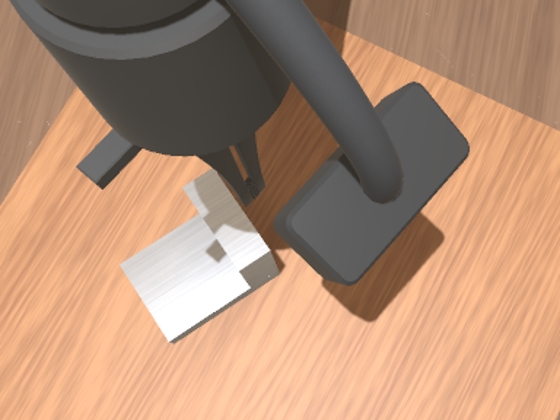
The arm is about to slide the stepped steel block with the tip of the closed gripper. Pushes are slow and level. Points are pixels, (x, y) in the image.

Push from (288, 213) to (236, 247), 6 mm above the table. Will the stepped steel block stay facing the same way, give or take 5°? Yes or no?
Yes

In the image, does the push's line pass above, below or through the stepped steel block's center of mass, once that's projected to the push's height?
Through it

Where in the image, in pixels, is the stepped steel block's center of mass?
(215, 251)

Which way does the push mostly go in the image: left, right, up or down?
left
